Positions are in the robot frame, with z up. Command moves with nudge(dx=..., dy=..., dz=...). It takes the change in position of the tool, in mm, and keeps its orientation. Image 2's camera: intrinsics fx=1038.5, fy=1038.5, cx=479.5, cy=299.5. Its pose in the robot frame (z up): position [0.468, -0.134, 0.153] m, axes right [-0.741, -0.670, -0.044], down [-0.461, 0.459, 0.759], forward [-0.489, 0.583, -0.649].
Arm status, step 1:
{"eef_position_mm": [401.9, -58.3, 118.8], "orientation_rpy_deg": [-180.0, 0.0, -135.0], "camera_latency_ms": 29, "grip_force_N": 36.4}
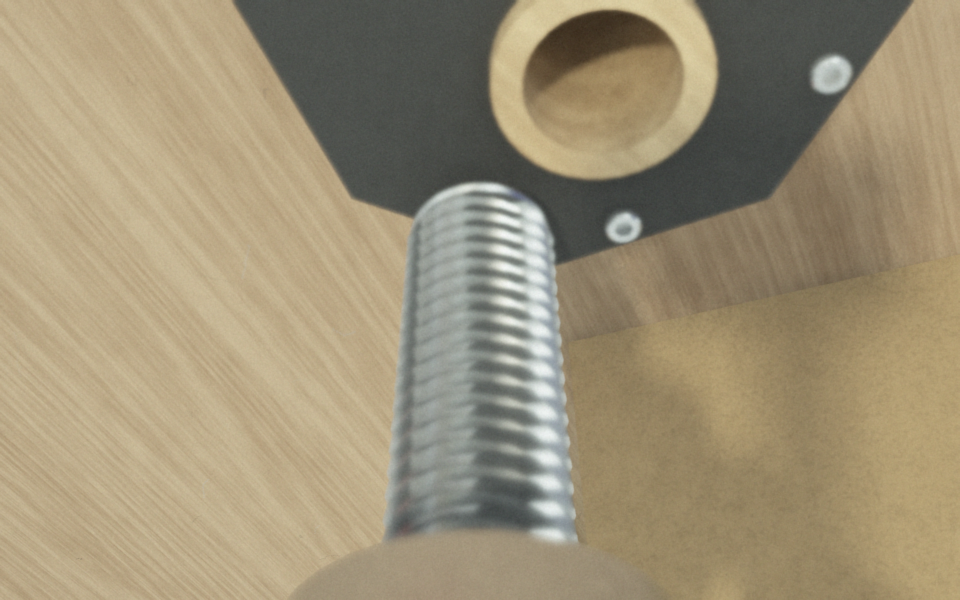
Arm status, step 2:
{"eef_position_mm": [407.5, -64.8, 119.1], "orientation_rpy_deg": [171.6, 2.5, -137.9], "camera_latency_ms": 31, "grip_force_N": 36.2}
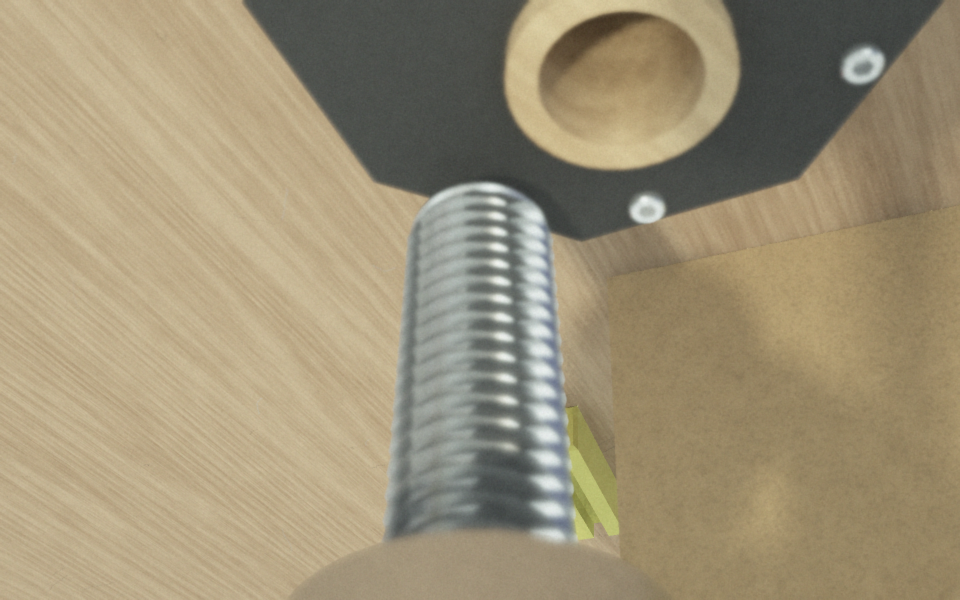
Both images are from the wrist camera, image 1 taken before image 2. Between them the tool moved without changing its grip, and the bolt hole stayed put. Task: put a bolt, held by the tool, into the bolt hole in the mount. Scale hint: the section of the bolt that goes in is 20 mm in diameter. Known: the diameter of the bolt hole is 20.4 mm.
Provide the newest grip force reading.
36.2 N
